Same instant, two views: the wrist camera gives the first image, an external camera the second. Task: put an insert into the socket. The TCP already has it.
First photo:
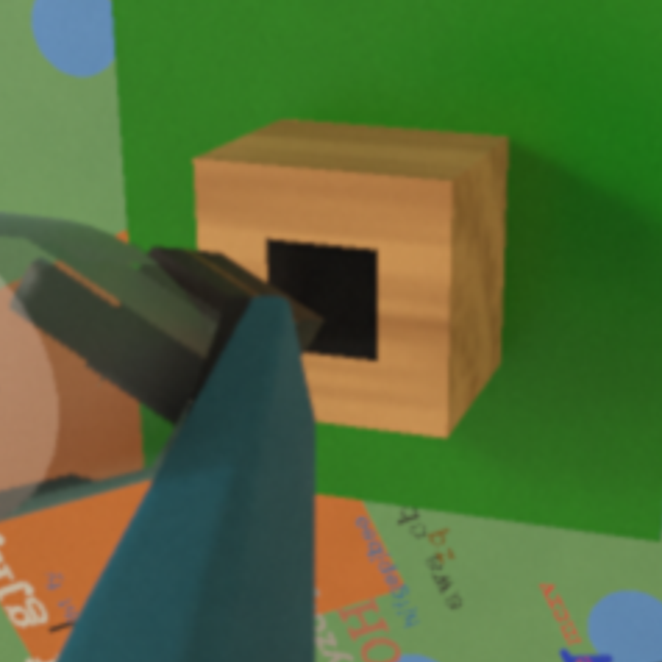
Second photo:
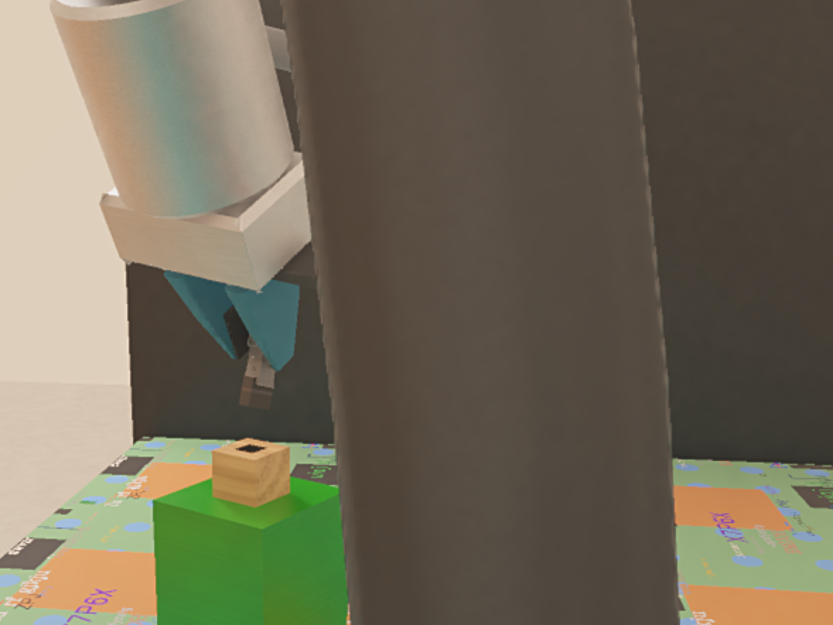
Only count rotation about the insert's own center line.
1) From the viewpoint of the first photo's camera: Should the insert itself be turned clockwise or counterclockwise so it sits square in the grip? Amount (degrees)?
29 degrees counterclockwise
